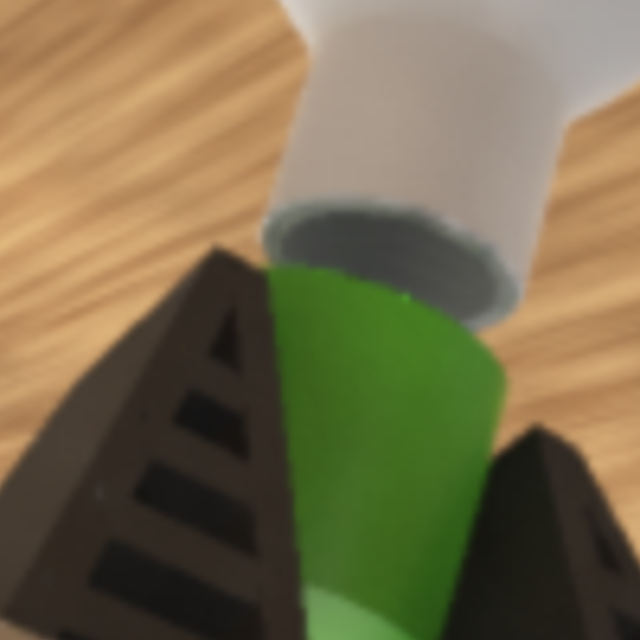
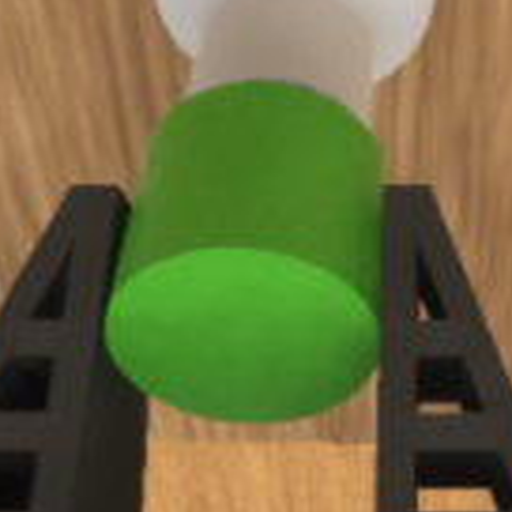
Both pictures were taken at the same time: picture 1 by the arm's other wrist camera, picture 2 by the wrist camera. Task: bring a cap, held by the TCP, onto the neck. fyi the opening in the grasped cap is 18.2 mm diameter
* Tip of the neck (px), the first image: (389, 271)
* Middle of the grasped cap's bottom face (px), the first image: (350, 344)
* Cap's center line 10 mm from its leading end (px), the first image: (305, 487)
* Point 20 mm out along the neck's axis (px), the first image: (310, 559)
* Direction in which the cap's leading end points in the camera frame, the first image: [0.28, -0.90, 0.34]
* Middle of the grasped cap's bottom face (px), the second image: (267, 171)
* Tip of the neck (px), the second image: (274, 150)
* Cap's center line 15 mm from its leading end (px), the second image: (249, 303)
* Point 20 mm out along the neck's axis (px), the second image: (251, 329)
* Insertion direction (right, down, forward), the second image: [0.00, -0.70, 0.71]
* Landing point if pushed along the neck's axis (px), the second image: (272, 133)
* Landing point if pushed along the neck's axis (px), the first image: (368, 279)
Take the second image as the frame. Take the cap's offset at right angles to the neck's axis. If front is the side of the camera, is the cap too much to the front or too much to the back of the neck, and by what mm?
Too much to the front, 2.2 mm.
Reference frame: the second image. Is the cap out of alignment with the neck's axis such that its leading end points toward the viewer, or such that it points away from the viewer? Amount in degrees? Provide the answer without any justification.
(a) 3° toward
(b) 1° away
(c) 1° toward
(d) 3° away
d
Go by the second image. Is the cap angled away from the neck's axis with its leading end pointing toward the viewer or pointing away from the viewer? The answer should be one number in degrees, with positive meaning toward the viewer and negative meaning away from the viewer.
-3
